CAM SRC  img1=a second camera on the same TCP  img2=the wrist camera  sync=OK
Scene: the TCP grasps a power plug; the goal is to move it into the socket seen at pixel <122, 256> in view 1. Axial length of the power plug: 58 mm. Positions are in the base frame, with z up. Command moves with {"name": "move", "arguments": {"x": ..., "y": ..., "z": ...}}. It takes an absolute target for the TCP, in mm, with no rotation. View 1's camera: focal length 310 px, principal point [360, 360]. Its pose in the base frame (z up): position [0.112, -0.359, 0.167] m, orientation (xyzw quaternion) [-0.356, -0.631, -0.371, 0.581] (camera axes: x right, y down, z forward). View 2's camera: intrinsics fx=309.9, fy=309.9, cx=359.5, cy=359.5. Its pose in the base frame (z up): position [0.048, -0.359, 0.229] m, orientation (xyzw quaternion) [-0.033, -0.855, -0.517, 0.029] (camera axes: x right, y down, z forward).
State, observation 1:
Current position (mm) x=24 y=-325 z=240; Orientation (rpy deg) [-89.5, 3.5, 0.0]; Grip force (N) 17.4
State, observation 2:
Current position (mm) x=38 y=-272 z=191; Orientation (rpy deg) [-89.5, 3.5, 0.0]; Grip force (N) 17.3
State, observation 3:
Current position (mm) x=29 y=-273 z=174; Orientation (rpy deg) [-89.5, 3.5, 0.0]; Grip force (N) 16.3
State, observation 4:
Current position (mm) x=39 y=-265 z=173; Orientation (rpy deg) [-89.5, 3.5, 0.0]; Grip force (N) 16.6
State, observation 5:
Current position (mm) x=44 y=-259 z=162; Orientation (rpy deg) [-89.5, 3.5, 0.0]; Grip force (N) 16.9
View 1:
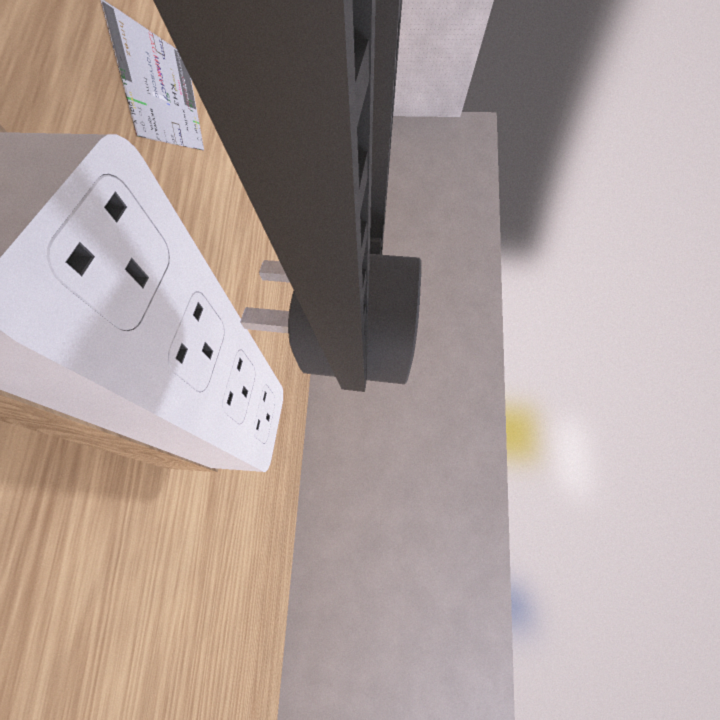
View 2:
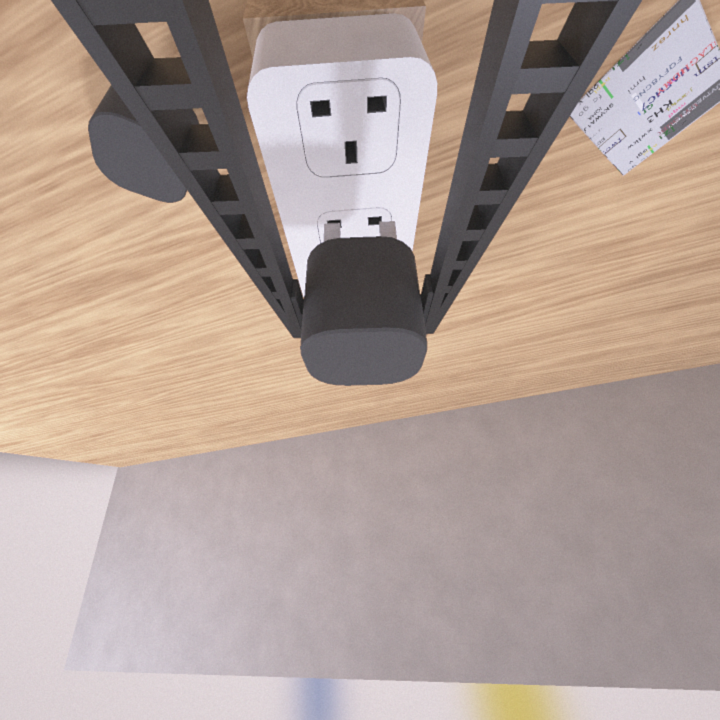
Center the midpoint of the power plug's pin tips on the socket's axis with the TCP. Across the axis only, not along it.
{"name": "move", "arguments": {"x": 44, "y": -284, "z": 162}}
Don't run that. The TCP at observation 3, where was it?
x=29 y=-273 z=174
